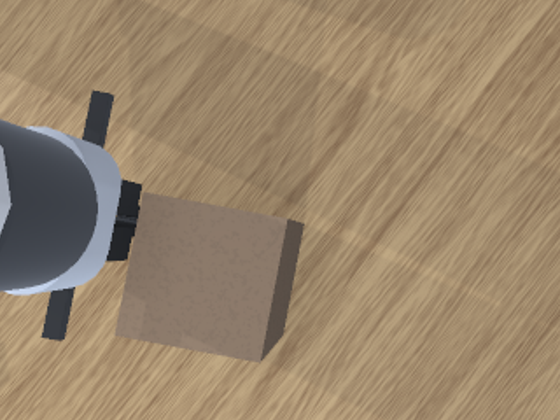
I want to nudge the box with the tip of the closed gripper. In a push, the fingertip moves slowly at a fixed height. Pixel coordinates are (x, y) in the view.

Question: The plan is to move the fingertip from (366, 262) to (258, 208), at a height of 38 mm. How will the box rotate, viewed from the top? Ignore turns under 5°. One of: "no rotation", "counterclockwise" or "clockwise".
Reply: counterclockwise
